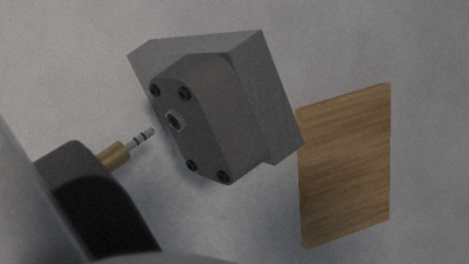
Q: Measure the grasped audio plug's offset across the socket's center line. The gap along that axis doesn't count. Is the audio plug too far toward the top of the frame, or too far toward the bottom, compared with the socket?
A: Too far toward the top
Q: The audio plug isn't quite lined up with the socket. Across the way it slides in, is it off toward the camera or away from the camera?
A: toward
